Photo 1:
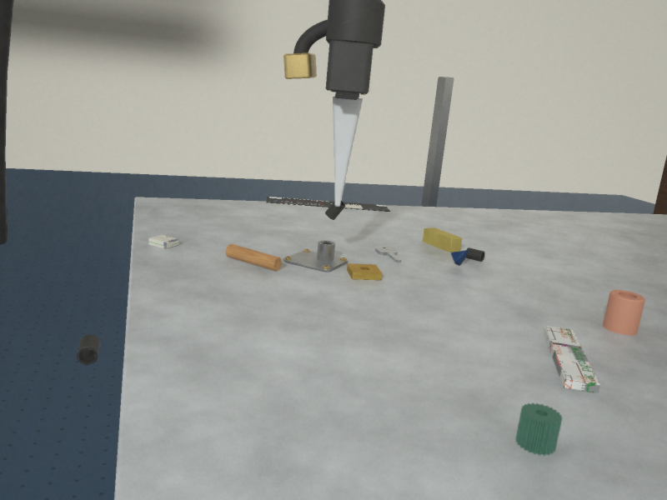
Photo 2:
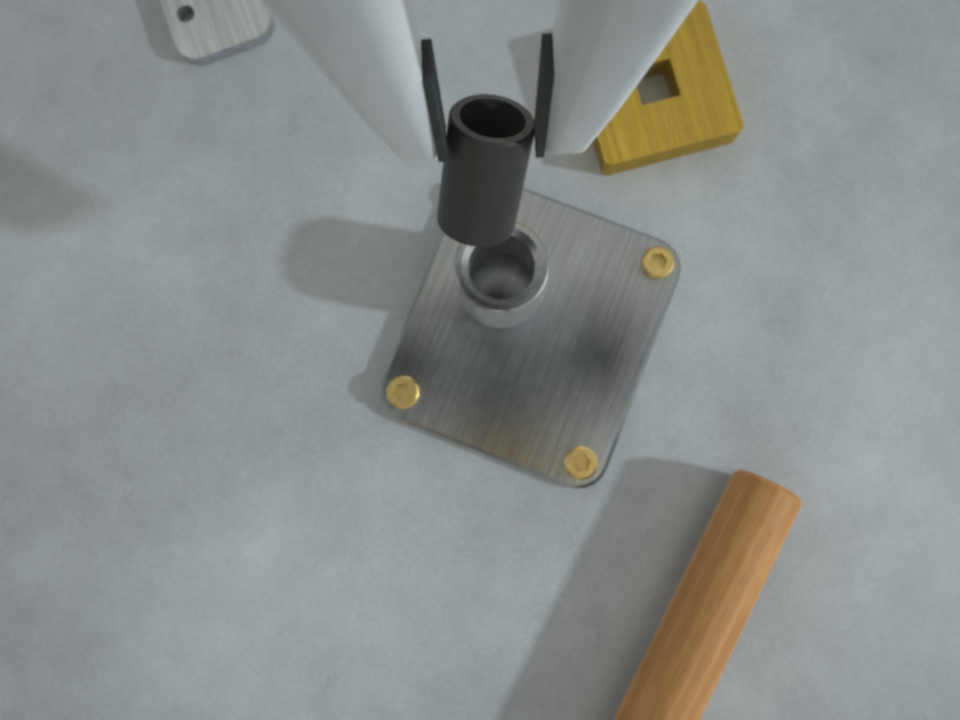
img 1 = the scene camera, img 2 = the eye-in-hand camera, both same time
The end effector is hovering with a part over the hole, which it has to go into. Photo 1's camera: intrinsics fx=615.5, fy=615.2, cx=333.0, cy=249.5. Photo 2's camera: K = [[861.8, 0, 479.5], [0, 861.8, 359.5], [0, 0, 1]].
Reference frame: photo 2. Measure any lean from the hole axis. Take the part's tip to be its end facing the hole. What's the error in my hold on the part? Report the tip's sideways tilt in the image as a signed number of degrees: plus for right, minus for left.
-8.7°
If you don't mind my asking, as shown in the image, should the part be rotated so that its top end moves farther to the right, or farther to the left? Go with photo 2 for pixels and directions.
Its top end should move 8.7° farther to the left.
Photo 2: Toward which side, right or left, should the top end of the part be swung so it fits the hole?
left
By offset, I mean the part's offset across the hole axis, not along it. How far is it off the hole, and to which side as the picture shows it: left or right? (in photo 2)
4 mm to the left
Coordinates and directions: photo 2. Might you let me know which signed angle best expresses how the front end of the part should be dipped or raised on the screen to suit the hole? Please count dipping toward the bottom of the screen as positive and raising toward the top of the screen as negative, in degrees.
-32.3°
